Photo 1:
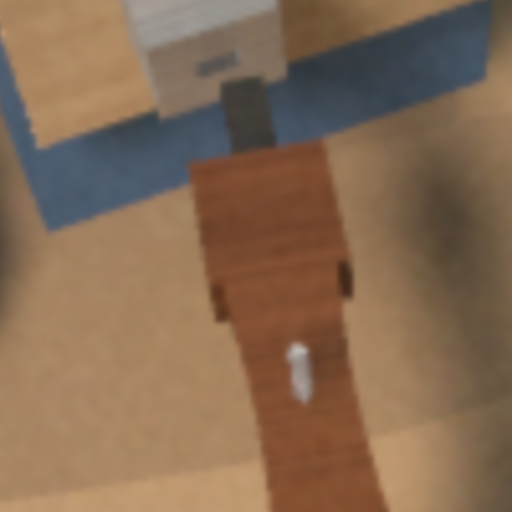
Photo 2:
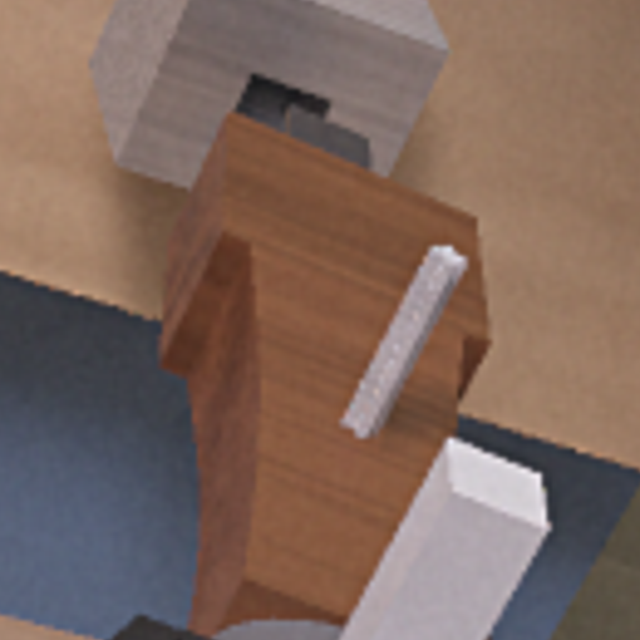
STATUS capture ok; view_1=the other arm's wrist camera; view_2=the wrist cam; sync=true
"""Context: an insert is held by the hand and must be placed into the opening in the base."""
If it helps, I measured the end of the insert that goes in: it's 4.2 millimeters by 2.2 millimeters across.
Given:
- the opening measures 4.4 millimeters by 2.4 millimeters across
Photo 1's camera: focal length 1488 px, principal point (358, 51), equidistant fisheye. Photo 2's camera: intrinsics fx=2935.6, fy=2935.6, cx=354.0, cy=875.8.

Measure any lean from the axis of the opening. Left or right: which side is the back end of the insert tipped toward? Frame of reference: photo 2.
Left

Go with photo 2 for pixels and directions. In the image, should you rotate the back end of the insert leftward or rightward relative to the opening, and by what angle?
Rightward, 8°

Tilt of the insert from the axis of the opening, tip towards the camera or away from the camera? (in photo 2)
Away
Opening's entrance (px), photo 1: (219, 64)
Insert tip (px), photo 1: (241, 85)
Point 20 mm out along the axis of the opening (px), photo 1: (294, 230)
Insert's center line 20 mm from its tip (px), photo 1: (277, 267)
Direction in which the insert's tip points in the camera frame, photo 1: [-0.20, -0.77, 0.61]
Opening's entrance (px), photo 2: (283, 108)
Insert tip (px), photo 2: (320, 139)
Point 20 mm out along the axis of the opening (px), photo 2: (361, 321)
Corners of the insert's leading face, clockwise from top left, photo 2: (289, 102), (369, 137), (350, 176), (270, 141)
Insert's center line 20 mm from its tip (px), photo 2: (324, 329)
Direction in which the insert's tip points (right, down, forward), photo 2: [-0.02, -0.60, 0.80]
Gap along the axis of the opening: 3.6 mm
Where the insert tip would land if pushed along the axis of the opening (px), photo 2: (306, 104)
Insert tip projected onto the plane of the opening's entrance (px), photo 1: (228, 56)
